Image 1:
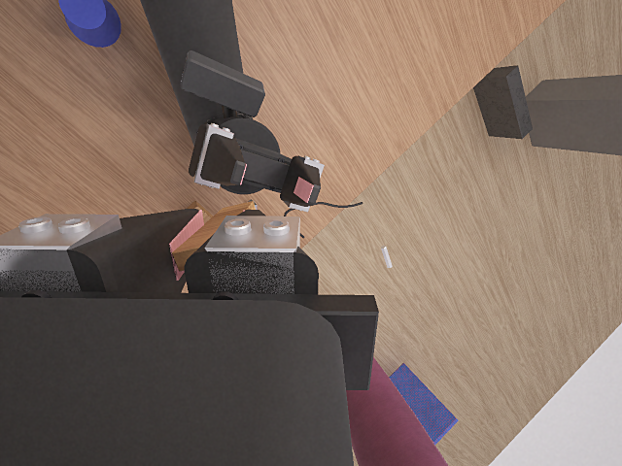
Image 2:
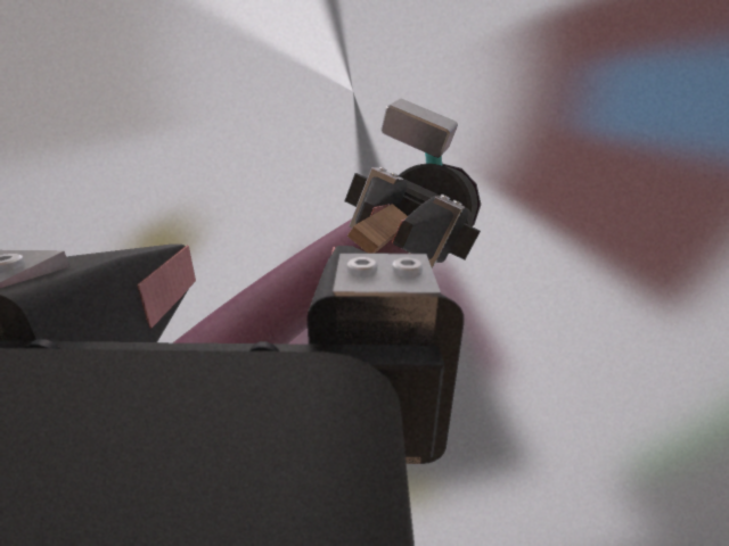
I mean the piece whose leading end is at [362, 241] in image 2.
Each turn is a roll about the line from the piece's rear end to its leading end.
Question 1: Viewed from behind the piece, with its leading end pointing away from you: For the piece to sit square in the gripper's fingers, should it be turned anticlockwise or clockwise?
clockwise
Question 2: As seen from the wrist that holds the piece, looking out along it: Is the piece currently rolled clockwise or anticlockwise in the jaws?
anticlockwise
